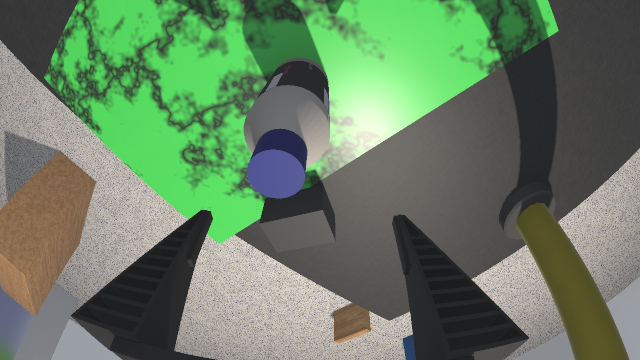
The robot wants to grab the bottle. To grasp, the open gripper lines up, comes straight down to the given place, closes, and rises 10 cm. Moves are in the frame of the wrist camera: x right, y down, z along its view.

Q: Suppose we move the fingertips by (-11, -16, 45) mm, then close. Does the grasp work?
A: No.

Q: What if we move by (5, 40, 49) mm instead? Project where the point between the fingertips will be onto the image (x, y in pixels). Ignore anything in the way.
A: (313, 267)

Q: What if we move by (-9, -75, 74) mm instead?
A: (296, 102)
